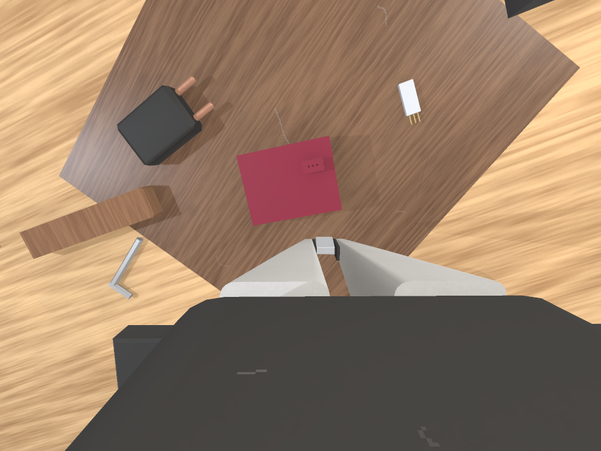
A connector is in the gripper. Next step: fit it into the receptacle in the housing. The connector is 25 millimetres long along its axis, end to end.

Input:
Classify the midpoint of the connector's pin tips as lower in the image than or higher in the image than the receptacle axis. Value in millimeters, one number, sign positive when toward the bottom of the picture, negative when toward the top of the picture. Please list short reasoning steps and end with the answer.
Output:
Tip at [323, 237], receptacle at [312, 165]
Gap along the axis ≈ 22.1 mm
Pushed straight in, it lands at [324, 227]
Its miss has a component of 61.2 px toward the bottom of the picture
Scale that way ≈ 1.65 px/mm
Offset = 61.2 / 1.65 = 37.1 mm
Final answer: 37.1
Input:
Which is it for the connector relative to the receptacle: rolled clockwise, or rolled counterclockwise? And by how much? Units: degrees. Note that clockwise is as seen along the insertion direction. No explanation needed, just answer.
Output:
11° clockwise
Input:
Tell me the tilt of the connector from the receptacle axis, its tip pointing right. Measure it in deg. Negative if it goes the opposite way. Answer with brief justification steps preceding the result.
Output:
Tip at [323, 237]
20 mm back along its center line: [325, 247]
If it were straight, that would be at [323, 248]
The difference has a component of 1.9 px right
At about 2.07 px/mm, that's 1.9 / 2.07 = 0.9 mm
Its tail end leans asin(0.9 / 20) = 3° that way, so its tip points left
Final answer: -3
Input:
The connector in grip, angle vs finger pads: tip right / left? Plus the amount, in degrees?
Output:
2° right
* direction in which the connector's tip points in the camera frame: [0.05, -0.22, 0.97]
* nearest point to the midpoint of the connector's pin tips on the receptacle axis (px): [310, 168]
